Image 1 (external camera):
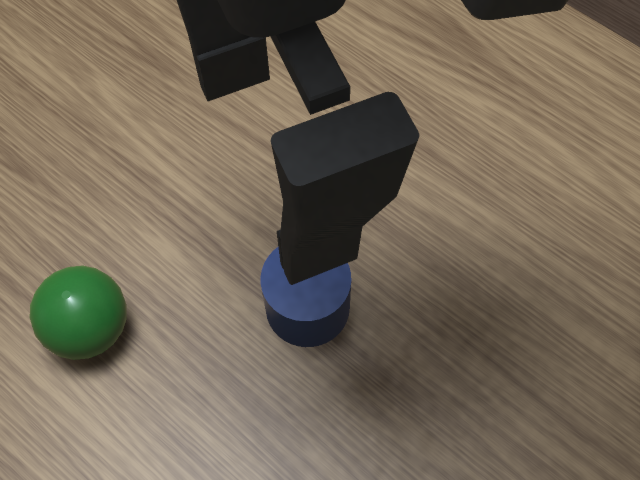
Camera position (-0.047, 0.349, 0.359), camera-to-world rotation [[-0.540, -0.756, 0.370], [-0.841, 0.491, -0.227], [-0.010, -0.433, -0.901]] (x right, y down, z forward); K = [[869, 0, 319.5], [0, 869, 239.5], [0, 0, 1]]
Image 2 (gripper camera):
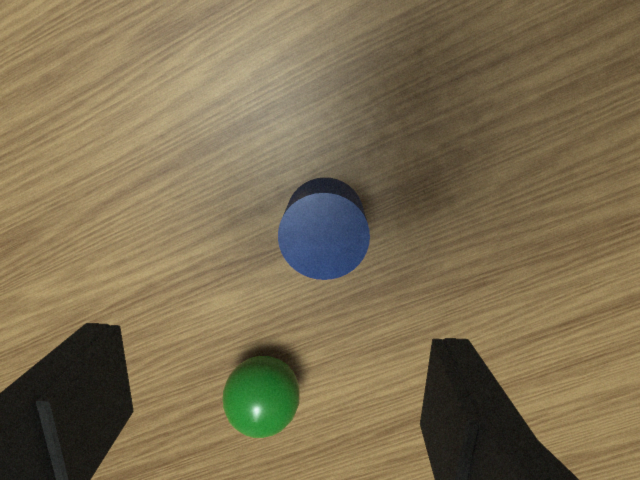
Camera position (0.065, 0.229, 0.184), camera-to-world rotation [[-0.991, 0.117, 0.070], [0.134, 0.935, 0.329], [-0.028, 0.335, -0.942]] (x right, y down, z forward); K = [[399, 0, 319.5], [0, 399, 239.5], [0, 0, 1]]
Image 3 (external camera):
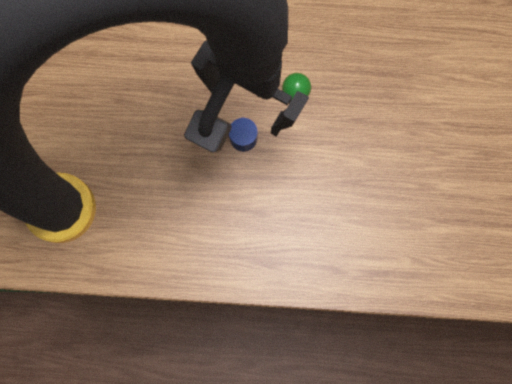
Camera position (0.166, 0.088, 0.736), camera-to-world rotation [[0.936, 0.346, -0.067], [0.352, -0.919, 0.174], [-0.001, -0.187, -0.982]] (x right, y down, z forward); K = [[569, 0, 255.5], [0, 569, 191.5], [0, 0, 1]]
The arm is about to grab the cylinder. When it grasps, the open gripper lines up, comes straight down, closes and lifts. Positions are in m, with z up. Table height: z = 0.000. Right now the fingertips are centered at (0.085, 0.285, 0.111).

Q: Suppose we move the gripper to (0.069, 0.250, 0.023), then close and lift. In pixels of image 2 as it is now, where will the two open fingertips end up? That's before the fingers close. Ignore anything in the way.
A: (247, 151) and (412, 157)

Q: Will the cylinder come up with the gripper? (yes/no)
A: no

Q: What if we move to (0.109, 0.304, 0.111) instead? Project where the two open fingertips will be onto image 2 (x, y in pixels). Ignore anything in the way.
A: (56, 441) and (327, 454)

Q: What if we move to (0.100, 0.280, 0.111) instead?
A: (55, 358) and (352, 371)
